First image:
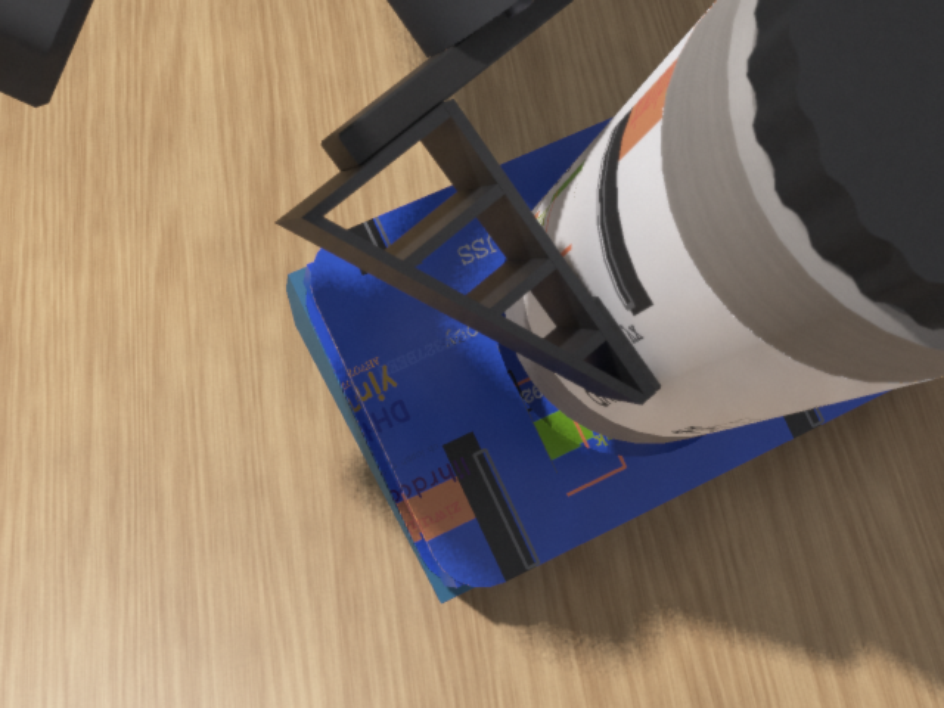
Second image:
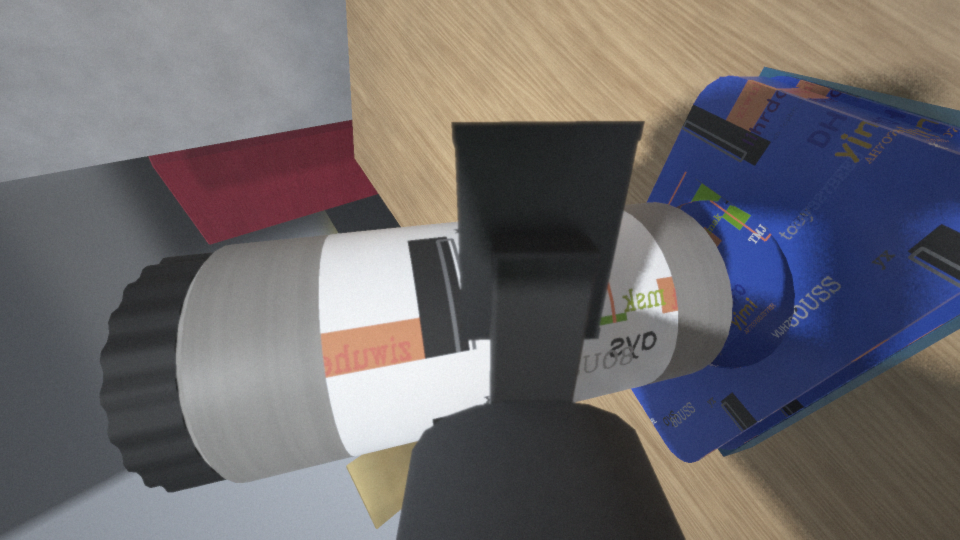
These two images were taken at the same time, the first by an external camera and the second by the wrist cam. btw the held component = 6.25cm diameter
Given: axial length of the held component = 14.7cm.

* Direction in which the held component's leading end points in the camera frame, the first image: [-0.18, 0.14, 0.97]
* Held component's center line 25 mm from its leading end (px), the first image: (680, 278)
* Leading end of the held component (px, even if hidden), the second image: (655, 287)
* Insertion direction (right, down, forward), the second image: [0.96, -0.14, 0.24]
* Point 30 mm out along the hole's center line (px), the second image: (635, 295)
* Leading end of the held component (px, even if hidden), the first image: (642, 301)
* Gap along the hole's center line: 24.1 mm
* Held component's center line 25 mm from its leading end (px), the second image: (595, 297)
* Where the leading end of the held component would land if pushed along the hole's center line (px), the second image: (707, 278)

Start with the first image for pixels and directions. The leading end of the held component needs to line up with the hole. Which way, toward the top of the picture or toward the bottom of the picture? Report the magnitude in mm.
1.0 mm up

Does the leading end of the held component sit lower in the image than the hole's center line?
Yes
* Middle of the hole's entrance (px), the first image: (631, 317)
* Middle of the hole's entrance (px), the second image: (699, 284)

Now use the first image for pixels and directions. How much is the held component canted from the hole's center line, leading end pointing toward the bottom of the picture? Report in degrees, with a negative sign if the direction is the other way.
-0.5
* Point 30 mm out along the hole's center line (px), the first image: (671, 292)
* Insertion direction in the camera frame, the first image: [-0.17, 0.15, 0.97]
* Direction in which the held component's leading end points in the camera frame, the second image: [0.97, -0.13, 0.23]

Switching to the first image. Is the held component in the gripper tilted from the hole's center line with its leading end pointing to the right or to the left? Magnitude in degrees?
0.5° left
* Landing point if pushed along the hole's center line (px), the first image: (612, 320)

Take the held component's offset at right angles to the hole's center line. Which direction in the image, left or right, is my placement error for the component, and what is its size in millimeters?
Left, 4.6 mm

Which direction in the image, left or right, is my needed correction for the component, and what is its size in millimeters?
Right, 4.6 mm
